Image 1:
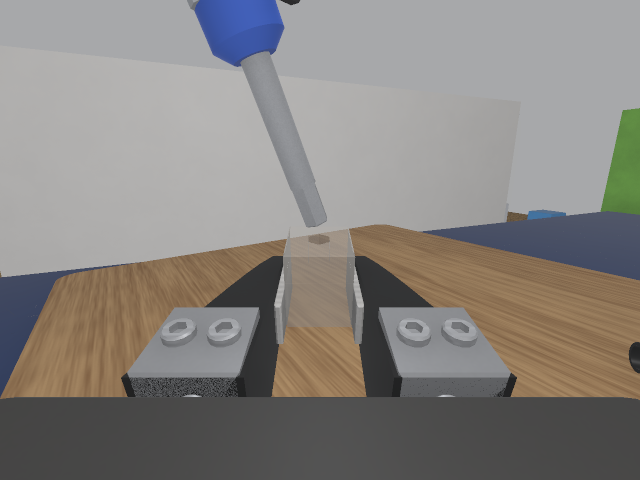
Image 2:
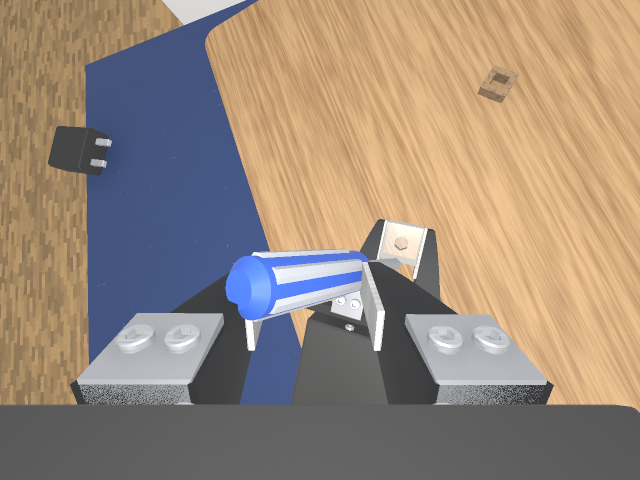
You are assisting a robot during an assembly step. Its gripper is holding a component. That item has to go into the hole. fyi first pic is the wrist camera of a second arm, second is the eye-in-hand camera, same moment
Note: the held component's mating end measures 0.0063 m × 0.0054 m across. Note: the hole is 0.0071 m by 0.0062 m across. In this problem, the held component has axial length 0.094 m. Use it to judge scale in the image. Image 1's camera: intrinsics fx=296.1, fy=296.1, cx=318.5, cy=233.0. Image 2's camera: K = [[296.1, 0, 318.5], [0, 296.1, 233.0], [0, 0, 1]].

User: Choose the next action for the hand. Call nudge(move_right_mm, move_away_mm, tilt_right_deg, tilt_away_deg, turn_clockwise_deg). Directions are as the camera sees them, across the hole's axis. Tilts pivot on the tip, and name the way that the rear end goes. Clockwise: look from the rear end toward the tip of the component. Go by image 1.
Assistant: nudge(0.5, 9.2, 19, -1, 1)
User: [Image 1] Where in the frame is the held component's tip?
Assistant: (317, 222)
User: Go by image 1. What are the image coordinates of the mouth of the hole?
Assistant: (319, 239)
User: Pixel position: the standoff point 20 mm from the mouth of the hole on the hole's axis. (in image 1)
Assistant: (319, 170)
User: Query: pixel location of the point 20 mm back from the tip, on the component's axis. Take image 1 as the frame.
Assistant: (287, 144)
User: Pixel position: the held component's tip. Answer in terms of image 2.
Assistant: (395, 264)
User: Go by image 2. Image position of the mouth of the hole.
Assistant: (401, 243)
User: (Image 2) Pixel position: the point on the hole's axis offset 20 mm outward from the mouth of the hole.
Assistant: (399, 248)
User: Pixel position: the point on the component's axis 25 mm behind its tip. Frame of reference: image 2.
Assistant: (372, 267)
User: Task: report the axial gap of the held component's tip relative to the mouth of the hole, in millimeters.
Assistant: 9
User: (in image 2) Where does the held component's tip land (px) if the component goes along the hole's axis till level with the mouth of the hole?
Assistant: (396, 261)
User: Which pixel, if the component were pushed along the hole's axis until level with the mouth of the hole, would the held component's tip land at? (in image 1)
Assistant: (317, 254)
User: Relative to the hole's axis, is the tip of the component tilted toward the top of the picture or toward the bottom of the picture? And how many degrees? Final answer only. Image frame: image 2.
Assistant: 5 degrees down
